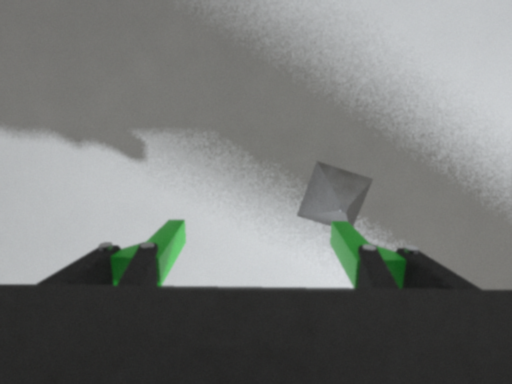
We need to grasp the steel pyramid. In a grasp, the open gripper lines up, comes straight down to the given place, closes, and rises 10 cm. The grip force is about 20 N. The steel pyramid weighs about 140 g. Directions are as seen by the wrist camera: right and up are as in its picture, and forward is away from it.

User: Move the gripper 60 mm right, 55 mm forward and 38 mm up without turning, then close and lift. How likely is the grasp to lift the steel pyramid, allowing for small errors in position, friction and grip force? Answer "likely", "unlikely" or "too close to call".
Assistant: unlikely

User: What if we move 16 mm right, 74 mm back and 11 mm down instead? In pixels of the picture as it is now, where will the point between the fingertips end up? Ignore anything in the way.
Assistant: [324, 315]

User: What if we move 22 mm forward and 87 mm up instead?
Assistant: [257, 71]
